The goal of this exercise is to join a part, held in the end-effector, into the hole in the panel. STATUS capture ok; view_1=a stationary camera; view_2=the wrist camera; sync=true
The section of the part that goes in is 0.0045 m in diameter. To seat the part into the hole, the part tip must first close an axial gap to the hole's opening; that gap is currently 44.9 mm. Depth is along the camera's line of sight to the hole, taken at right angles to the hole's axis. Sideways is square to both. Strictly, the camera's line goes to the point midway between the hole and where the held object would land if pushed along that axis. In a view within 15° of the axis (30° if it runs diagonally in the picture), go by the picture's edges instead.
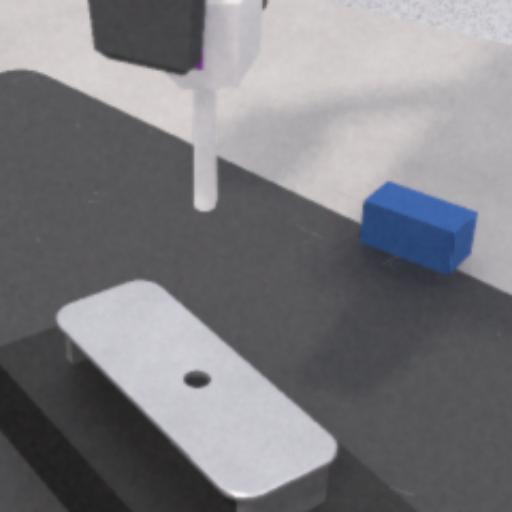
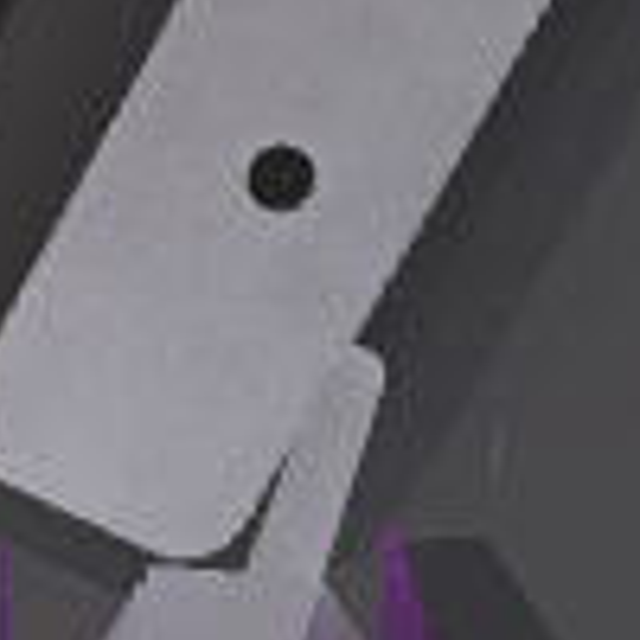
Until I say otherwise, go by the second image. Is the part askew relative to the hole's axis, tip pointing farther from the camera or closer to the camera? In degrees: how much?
Closer, 1°

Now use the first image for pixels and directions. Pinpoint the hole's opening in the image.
[197, 379]

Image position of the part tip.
[204, 204]

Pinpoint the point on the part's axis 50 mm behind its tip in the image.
[206, 9]

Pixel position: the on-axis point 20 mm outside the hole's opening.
[198, 305]

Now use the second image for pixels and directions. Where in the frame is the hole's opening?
[281, 179]

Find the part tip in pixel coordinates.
[354, 370]

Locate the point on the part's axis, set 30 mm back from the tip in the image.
[273, 604]

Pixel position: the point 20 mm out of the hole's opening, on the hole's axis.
[306, 251]

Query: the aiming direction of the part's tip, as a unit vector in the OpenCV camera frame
[0.30, -0.40, 0.87]

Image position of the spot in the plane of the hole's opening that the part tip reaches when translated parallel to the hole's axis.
[288, 185]

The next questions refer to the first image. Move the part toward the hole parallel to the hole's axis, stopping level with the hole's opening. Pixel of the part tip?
[200, 378]

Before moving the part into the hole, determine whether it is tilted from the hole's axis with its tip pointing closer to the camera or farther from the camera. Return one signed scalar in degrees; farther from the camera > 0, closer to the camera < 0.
+18
